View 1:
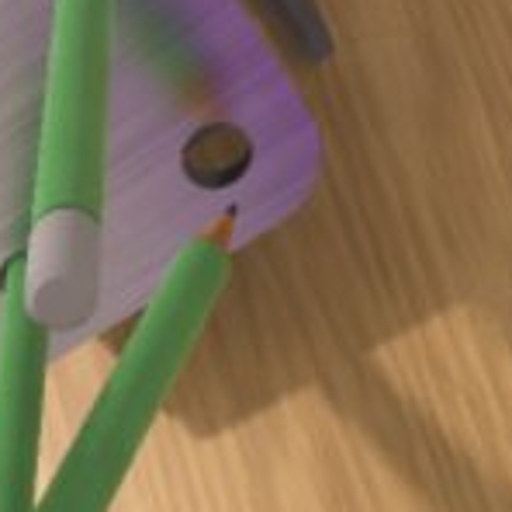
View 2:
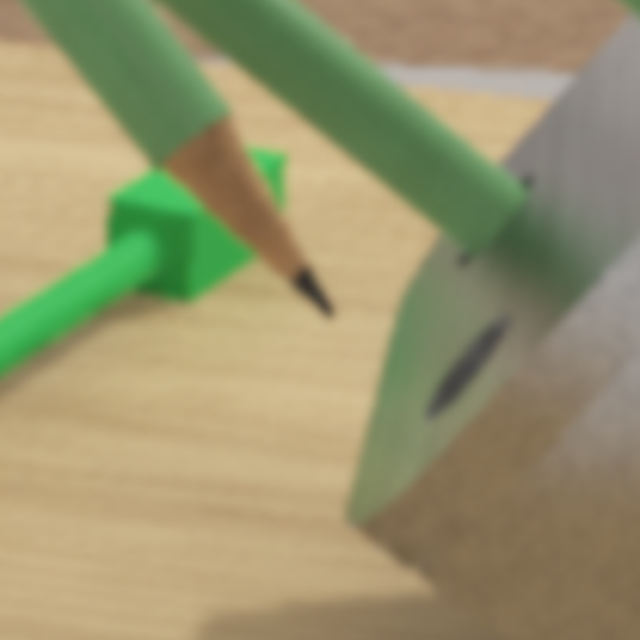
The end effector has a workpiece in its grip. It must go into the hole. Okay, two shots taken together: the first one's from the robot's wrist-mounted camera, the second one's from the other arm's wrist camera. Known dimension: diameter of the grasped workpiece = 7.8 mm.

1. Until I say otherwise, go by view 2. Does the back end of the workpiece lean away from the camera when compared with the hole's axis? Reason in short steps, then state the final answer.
If it were straight, the workpiece would be seen about 81° from end-on
It's seen about 91° from end-on
Its back end leans 91 - 81 = 10° away from the camera, so its leading end points toward the camera
So: Yes
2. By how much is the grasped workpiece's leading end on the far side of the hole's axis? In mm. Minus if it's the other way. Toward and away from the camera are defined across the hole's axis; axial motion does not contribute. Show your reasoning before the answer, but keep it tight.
View 2: leading end at [332, 316], hole at [467, 367]
View 1: leading end at [234, 205], hole at [216, 156]
Let g be the gap along the axis, d the offset away from view 2's camera, and s the offset downward in view 2
s ≈ 3.4 mm
In view 2 it looks 10.5 mm out along the axis: 0.98 g + 0.19 d = 10.5
In view 1 it looks 2.2 mm across the axis (right is positive): -0.66 d + 0.75 s = 2.2
Solving: g = 10.6 mm, d = 0.5 mm
So: 0.5
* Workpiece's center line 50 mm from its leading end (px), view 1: [132, 395]
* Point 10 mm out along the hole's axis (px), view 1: [218, 188]
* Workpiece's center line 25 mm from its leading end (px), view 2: [131, 61]
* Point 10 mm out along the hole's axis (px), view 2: [367, 287]
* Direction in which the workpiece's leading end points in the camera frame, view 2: [0.62, 0.79, 0.02]
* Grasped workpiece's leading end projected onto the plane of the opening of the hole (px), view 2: [438, 400]
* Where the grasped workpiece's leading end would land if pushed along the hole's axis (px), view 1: [232, 171]
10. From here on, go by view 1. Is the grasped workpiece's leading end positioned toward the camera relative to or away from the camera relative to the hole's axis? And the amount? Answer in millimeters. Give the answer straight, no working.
Away, 2.7 mm
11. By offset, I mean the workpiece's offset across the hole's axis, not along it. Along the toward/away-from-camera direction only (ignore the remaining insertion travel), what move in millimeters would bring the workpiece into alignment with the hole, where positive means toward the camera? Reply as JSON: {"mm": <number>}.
{"mm": 2.7}
